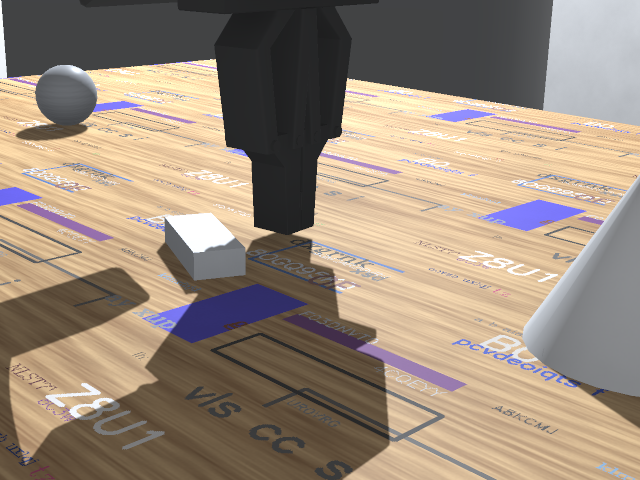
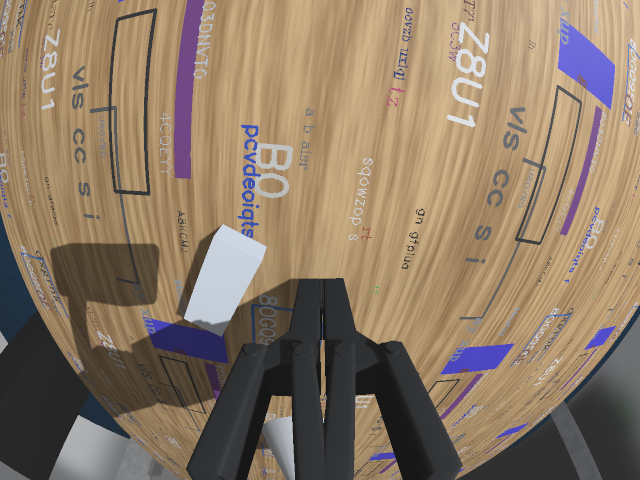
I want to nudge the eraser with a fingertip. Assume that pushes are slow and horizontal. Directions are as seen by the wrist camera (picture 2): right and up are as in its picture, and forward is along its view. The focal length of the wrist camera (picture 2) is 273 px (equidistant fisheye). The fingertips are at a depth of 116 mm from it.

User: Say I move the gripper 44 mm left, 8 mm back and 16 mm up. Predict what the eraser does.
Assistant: It slides, and turns counterclockwise by about 50° (seen from above).
